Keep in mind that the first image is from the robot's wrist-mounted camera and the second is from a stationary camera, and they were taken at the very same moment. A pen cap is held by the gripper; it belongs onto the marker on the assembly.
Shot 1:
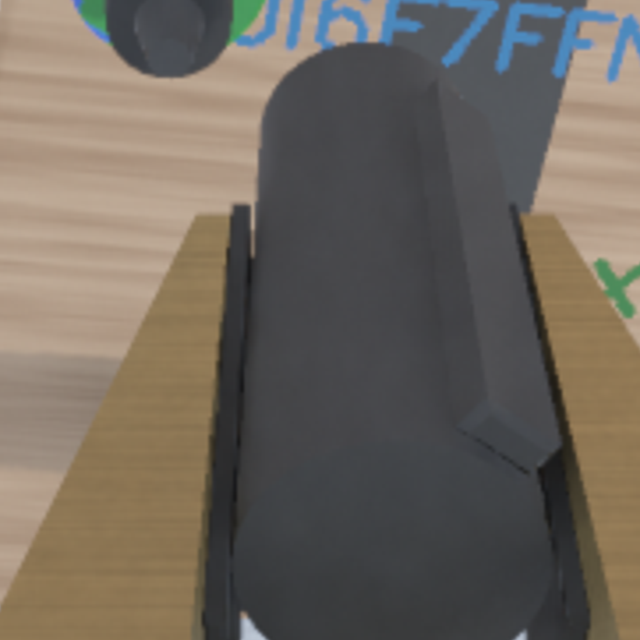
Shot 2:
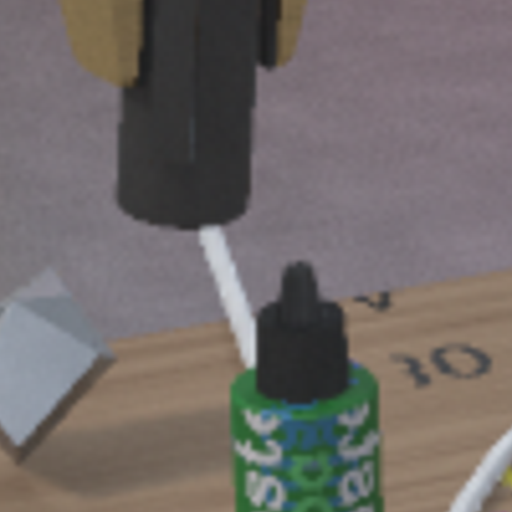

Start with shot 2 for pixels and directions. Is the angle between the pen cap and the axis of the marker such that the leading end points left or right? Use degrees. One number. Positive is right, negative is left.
-6

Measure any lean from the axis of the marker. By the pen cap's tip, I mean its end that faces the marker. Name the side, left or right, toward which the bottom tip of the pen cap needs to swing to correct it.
right

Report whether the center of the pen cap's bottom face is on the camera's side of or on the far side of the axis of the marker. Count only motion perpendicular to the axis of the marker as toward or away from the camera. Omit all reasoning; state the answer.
Camera's side

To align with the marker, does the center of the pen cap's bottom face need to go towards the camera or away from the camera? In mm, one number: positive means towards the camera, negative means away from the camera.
-5.9
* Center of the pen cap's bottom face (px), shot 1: (364, 135)
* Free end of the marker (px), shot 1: (169, 58)
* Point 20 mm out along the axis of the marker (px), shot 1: (169, 189)
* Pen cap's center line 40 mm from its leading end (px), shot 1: (386, 477)
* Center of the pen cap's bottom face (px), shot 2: (182, 203)
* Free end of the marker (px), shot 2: (298, 268)
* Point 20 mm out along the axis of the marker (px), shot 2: (292, 121)
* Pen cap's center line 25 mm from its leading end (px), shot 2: (191, 16)
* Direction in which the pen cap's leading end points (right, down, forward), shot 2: [-0.09, 0.92, 0.39]
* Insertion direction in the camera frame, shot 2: [0.01, 0.92, 0.39]
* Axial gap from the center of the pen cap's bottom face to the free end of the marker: 12.0 mm
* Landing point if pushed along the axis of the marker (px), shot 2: (187, 292)
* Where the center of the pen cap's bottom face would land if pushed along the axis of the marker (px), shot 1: (349, 61)
